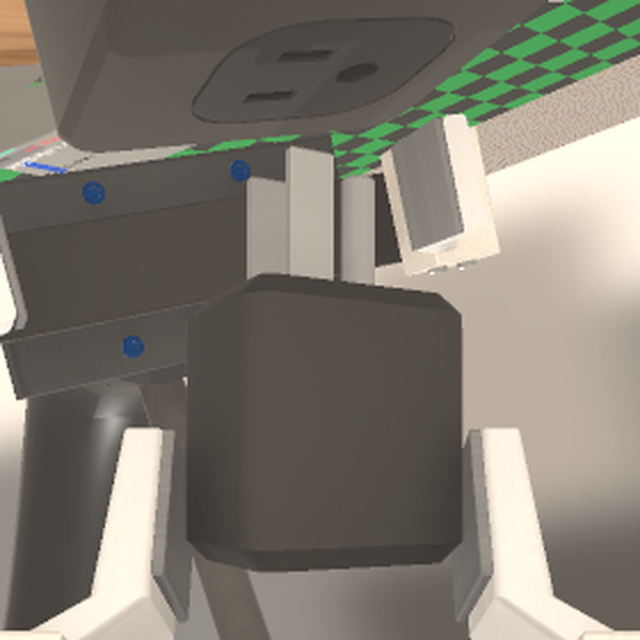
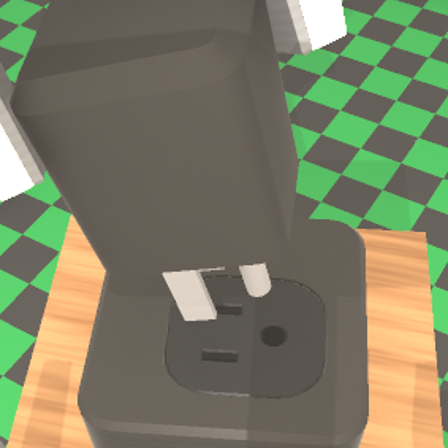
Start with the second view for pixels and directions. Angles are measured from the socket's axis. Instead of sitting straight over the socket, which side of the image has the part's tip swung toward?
Right
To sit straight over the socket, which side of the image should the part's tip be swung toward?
Left
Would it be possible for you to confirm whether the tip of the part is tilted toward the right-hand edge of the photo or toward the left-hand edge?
It is tilted toward the right-hand edge.
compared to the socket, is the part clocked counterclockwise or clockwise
clockwise
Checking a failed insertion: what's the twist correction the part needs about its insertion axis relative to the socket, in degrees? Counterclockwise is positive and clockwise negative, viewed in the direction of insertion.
3.0°
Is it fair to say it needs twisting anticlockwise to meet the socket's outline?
Yes
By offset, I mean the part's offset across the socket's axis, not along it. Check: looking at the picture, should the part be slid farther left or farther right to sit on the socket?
Farther right
